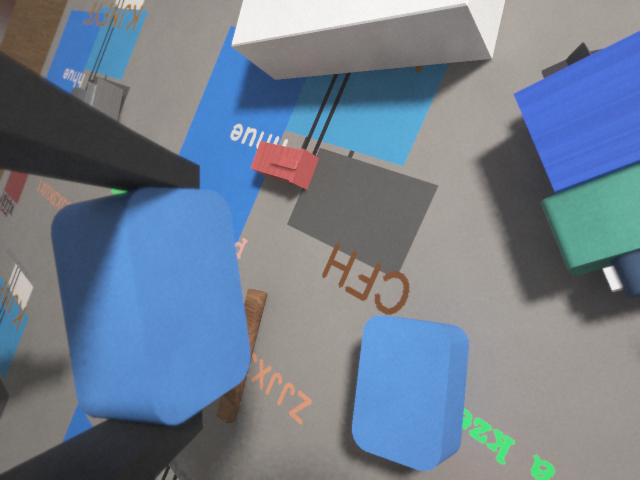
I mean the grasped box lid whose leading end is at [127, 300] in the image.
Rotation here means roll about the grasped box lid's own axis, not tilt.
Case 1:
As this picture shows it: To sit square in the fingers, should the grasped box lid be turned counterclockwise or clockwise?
clockwise

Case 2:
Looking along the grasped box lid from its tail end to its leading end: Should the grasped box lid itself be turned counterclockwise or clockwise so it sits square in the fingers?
clockwise

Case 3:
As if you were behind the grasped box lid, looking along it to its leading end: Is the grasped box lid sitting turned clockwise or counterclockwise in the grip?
counterclockwise

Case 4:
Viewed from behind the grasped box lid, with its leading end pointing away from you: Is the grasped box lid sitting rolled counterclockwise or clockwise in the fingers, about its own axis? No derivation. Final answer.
counterclockwise
